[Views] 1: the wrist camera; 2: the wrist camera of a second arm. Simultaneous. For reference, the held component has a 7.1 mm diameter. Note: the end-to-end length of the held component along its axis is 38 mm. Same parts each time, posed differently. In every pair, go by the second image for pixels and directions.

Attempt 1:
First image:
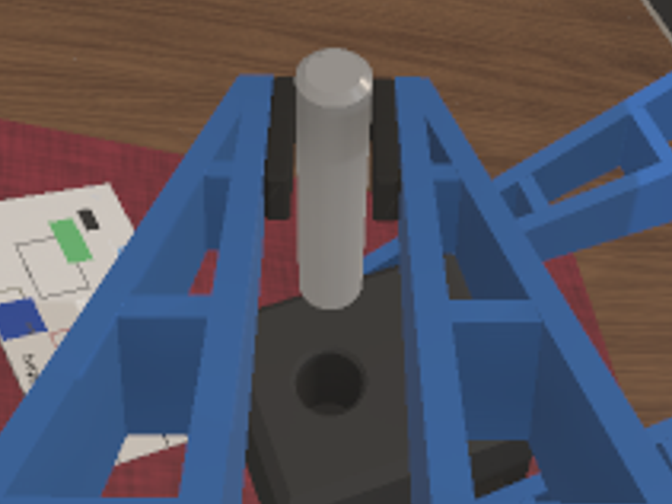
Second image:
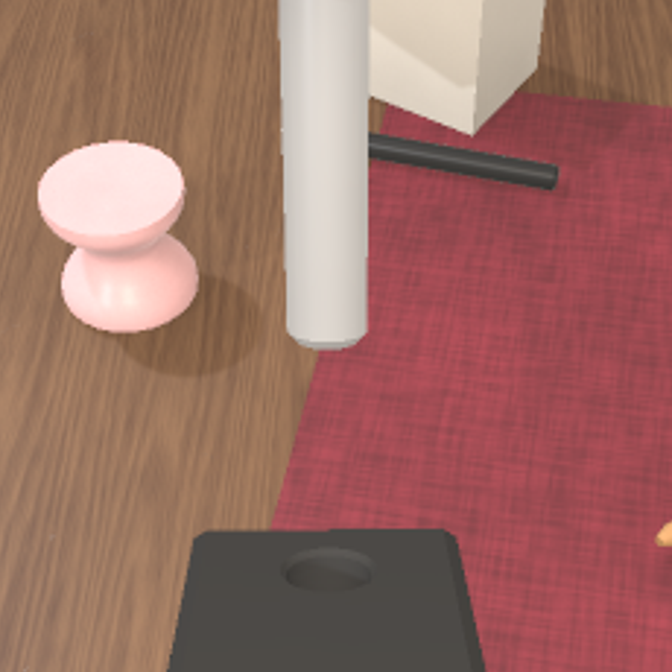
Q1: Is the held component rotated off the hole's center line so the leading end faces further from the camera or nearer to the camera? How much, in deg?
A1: 0.0°
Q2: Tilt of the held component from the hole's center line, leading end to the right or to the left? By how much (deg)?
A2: 0.0°
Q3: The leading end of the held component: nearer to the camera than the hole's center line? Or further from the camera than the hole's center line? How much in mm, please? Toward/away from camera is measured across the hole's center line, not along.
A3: 0 mm
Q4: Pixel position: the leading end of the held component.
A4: [327, 340]
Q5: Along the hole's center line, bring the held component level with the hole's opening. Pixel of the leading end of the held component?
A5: [328, 569]

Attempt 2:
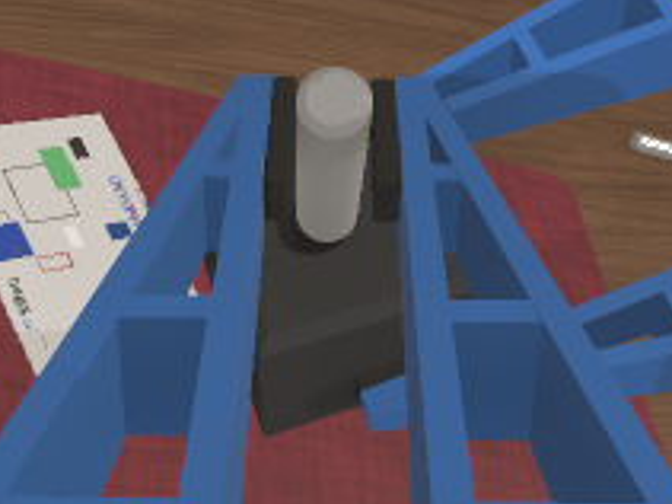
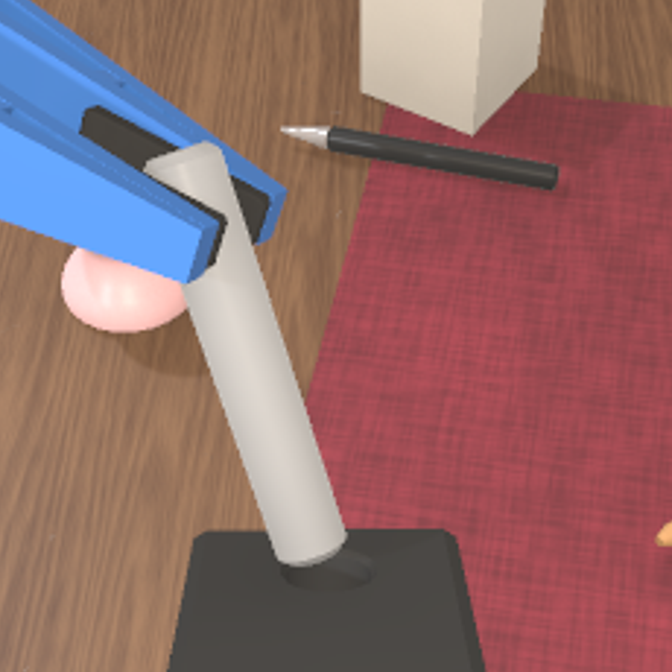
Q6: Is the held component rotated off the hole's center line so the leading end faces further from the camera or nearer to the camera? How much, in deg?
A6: 5.5° nearer
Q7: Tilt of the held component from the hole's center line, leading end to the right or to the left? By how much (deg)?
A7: 17.1° right
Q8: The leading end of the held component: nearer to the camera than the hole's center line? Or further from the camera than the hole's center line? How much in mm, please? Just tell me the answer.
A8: 2 mm nearer
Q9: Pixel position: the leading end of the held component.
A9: [314, 554]
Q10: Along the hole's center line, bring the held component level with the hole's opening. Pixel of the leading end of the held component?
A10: [314, 576]
